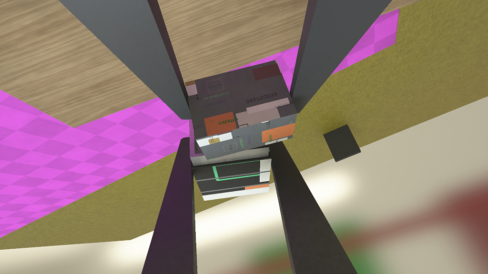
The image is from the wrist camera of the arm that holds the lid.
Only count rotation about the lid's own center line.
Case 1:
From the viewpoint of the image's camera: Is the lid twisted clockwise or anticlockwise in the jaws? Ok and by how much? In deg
Anticlockwise, 11°
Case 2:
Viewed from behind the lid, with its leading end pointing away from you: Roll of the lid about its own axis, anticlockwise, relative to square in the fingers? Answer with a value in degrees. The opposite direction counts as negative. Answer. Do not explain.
11
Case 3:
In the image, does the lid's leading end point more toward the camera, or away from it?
Away
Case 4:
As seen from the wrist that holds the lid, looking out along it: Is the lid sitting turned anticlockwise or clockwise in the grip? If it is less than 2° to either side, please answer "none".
Anticlockwise
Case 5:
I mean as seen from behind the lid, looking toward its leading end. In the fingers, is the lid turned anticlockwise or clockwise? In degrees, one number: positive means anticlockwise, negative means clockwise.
11
